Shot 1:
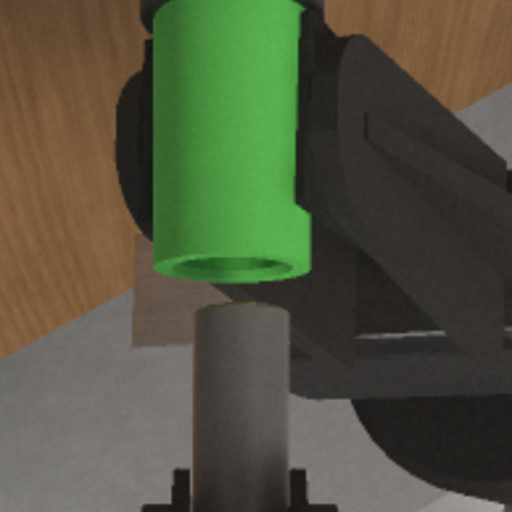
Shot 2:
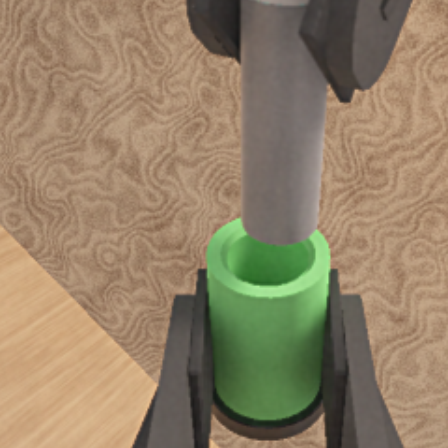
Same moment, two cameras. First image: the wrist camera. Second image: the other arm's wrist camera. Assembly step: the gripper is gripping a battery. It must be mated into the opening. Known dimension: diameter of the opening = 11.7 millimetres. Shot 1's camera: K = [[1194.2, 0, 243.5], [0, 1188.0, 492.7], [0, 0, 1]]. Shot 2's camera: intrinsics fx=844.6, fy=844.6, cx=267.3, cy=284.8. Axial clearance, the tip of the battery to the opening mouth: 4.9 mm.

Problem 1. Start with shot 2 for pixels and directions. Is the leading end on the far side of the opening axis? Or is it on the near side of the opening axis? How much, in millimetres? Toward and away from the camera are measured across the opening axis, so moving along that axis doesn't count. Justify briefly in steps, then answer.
Shot 2: leading end at (279, 223), opening at (268, 253)
Shot 1: leading end at (241, 310), opening at (232, 268)
Let g be the gap along the axis, d the offset away from shot 2's camera, and s the offset to the right in shot 2
s ≈ 1.5 mm
In shot 2 it looks 4.1 mm out along the axis: 0.74 g + 0.68 d - 0.01 s = 4.1
In shot 1 it looks 4.5 mm out along the axis: 0.98 g - 0.17 d - 0.08 s = 4.5
Solving: g = 4.8 mm, d = 0.8 mm
Answer: Far side, 0.8 mm
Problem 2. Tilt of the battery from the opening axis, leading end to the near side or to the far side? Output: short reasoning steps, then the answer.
Leading end at (279, 223)
30 mm back along its center line: (286, 13)
If it were straight, that would be at (282, 19)
The difference has a component of 5.8 px to the far side
At about 4.25 px/mm, that's 5.8 / 4.25 = 1.4 mm
Its rear end leans asin(1.4 / 30) = 3° that way, so its leading end points to the near side
Answer: Near side
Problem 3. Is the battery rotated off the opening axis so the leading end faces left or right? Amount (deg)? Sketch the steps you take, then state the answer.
Leading end at (279, 223)
30 mm back along its center line: (286, 13)
If it were straight, that would be at (282, 19)
The difference has a component of 4.0 px right
At about 8.88 px/mm, that's 4.0 / 8.88 = 0.5 mm
Its rear end leans asin(0.5 / 30) = 1° that way, so its leading end points left
Answer: Left, 1 degree
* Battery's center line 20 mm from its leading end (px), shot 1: (240, 492)
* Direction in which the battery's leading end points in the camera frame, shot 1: [0.01, -1.00, 0.05]
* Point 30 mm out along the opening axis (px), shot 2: (269, 61)
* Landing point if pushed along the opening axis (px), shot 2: (279, 249)
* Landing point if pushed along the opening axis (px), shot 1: (241, 266)
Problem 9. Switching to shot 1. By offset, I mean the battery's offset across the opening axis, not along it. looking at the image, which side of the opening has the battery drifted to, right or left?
right
